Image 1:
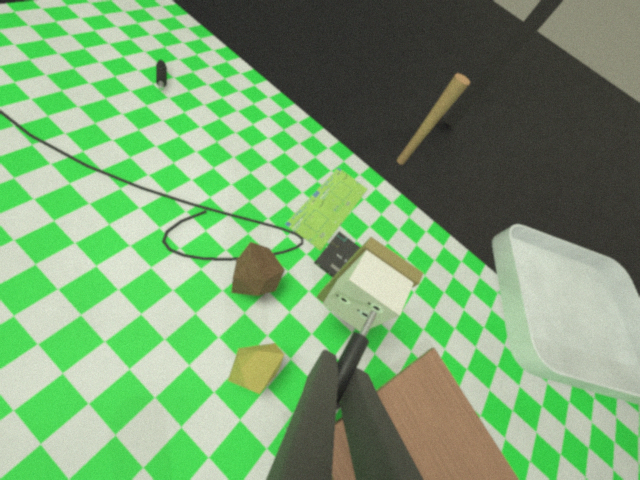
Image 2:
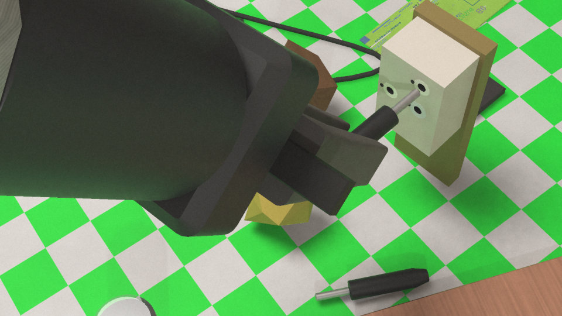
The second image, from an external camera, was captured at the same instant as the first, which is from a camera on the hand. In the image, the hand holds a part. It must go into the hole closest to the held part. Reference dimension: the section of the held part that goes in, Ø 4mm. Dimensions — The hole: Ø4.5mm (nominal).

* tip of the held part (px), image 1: (374, 311)
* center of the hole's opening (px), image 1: (376, 308)
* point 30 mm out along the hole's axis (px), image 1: (354, 353)
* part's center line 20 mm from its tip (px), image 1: (359, 340)
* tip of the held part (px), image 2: (417, 91)
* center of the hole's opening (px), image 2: (421, 87)
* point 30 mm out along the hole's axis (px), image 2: (376, 127)
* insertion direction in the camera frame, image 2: [0.71, -0.60, 0.35]
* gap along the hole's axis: 2.6 mm
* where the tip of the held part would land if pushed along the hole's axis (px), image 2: (421, 88)
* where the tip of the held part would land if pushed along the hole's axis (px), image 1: (376, 308)
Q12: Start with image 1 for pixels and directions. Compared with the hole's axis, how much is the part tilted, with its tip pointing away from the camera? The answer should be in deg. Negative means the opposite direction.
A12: 0
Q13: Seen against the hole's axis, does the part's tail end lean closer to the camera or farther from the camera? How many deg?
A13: 0°
